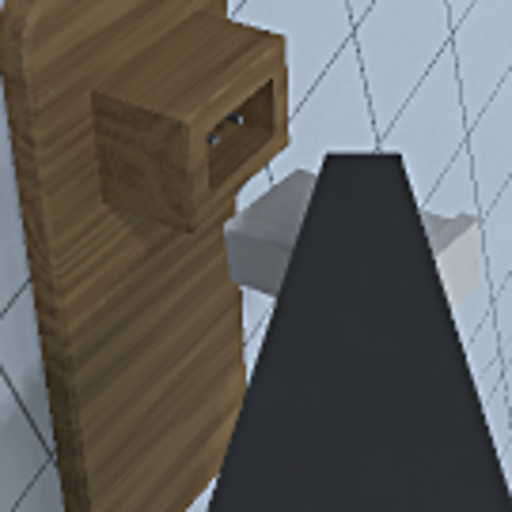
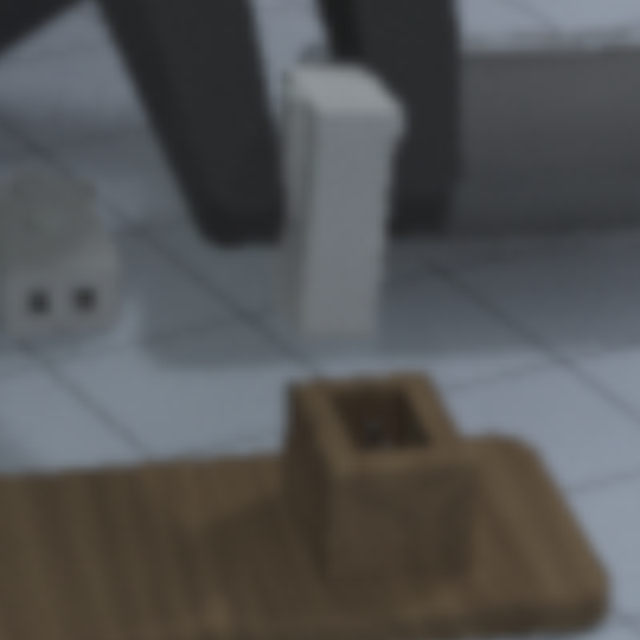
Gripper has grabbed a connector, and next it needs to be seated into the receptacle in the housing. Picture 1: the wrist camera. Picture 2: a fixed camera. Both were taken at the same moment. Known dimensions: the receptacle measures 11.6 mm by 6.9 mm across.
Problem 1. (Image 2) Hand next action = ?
Tilt the connector's back end 3° to the left and 7° nearer to the camera, pivoting on its tip. Move the connector 5.5 mm to the right and 5.4 mm nearer to the camera. Then guide it straight in.
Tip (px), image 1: (264, 223)
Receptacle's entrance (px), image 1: (241, 134)
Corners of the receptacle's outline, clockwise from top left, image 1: (206, 133), (273, 76), (275, 135), (209, 194)
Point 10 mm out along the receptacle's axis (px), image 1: (331, 163)
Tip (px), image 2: (321, 318)
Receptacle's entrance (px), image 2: (380, 419)
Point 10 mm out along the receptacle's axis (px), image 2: (386, 311)
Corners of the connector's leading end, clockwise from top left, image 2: (268, 295), (343, 296), (375, 340), (298, 340)
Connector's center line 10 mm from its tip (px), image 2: (332, 203)
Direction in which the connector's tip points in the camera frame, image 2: [-0.07, 0.85, 0.52]
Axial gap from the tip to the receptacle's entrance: 6.6 mm
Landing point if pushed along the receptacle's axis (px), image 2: (318, 387)
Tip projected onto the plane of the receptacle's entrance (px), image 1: (205, 202)
